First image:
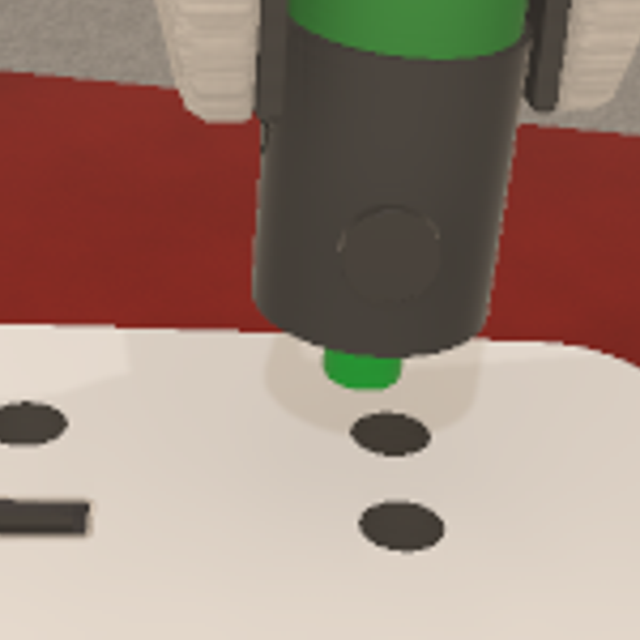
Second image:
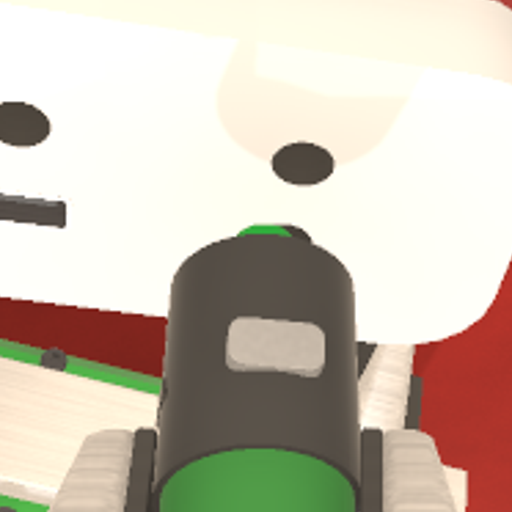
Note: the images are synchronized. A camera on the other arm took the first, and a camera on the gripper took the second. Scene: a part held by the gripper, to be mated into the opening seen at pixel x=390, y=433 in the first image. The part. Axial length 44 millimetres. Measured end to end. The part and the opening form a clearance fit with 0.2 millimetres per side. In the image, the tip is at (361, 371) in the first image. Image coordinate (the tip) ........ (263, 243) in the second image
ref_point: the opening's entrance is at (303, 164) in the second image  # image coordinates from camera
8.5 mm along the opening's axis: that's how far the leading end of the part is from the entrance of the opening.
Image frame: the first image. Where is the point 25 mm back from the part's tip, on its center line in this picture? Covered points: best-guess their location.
(395, 79)

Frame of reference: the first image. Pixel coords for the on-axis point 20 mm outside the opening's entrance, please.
(409, 224)

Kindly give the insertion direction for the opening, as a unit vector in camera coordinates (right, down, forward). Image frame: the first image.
[-0.09, 0.80, 0.59]

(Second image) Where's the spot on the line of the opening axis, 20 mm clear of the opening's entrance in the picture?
(296, 313)

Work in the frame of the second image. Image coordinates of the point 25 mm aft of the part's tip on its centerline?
(259, 453)

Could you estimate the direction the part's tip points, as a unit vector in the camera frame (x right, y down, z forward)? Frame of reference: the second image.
[-0.04, -0.62, 0.78]

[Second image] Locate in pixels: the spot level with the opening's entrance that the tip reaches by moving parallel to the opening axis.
(268, 183)

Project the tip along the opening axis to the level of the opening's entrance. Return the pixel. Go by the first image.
(355, 457)

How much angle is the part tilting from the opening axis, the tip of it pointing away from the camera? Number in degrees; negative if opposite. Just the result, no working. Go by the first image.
-1

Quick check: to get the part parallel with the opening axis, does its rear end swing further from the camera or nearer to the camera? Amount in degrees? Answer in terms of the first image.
nearer, 1°

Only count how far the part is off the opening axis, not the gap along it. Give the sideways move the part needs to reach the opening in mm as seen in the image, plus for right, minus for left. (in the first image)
+3 mm

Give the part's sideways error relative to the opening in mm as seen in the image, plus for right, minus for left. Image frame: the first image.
-3 mm

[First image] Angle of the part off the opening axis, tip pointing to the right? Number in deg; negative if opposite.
-2

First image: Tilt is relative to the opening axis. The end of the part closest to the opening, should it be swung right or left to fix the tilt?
It should be swung right.

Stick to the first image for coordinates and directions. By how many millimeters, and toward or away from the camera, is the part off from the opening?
4 mm toward the camera.

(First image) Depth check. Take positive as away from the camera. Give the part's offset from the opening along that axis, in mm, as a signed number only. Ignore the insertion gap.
-4

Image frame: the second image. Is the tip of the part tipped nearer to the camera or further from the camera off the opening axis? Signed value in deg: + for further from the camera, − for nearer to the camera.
0
